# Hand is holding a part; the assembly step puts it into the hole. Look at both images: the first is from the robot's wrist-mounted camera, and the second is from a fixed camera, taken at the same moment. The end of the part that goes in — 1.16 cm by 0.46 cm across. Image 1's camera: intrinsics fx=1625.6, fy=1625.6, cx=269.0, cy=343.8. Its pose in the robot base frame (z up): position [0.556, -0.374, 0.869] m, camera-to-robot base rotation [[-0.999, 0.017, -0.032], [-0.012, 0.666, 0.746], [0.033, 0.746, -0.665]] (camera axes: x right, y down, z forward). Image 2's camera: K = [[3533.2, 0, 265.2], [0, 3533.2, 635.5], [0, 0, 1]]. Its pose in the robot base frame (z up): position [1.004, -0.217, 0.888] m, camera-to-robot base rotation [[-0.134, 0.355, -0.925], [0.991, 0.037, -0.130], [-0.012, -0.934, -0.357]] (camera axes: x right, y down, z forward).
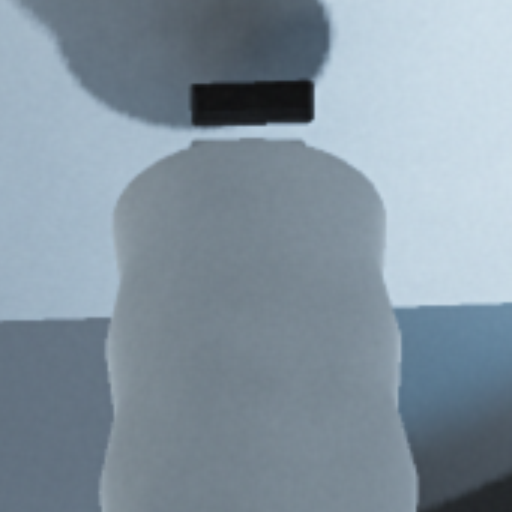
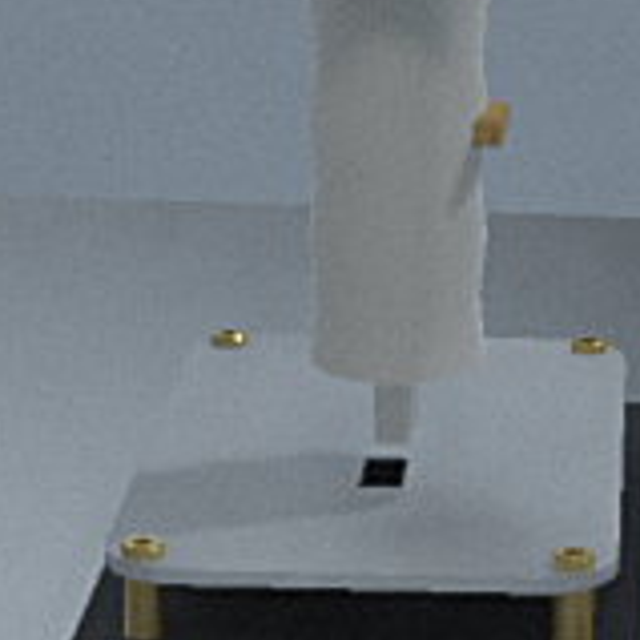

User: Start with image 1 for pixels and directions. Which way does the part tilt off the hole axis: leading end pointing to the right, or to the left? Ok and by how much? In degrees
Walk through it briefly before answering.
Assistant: Leading end at (247, 155)
30 mm back along its center line: (255, 377)
If it were straight, that would be at (255, 377)
The difference has a component of 0.0 px to the right
At about 11.05 px/mm, that's 0.0 / 11.05 = 0.0 mm
Its back end leans asin(0.0 / 30) = 0° that way
Answer: 0°

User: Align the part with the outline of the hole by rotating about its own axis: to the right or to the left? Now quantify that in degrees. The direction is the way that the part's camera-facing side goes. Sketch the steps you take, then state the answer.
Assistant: Across its leading end, its midline runs from (193, 155) to (300, 155)
Matched to the hole, that would run from (193, 157) to (300, 153)
So it's rolled about 3° to the right
Answer: 3° left

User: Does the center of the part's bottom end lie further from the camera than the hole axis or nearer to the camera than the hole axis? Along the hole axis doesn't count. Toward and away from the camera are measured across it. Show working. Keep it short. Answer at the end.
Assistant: Image 1: leading end at (247, 155), hole at (252, 103)
Image 2: leading end at (397, 431), hole at (383, 472)
Let g be the gap along the axis, d the offset away from image 1's camera, and s the offset to the right in image 1
s ≈ -0.7 mm
In image 1 it looks 5.2 mm out along the axis: 0.64 g + 0.77 d = 5.2
In image 2 it looks 5.4 mm out along the axis: 0.95 g - 0.02 d + 0.31 s = 5.4
Solving: g = 6.0 mm, d = 1.8 mm
Answer: further

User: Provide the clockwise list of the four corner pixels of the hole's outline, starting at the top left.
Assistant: (194, 87), (308, 83), (308, 119), (196, 123)

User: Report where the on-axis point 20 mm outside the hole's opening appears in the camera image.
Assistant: (257, 238)

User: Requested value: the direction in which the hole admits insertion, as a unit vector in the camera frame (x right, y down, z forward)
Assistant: [-0.03, -0.75, 0.67]

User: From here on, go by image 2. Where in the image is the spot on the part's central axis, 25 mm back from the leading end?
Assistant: (397, 250)

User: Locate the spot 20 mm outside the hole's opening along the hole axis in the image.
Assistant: (383, 329)

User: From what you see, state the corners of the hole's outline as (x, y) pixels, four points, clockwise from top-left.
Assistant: (369, 458), (404, 459), (398, 486), (362, 485)

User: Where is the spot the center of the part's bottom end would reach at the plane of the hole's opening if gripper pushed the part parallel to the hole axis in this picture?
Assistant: (396, 474)

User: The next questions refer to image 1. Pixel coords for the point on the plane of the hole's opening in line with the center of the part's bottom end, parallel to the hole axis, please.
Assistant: (245, 117)
